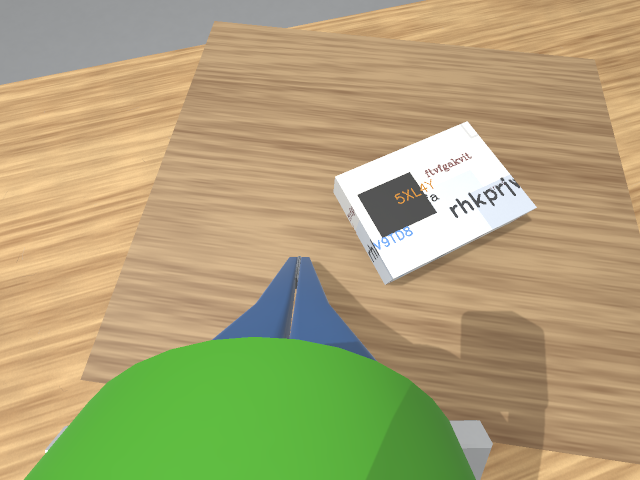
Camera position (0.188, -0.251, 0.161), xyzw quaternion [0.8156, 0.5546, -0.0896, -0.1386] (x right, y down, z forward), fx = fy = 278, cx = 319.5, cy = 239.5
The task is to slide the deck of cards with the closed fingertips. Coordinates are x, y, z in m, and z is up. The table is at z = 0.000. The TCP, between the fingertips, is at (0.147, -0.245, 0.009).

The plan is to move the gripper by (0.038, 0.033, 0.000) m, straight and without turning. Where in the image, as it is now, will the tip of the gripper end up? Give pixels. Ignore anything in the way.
(380, 301)

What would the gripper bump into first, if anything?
Nothing
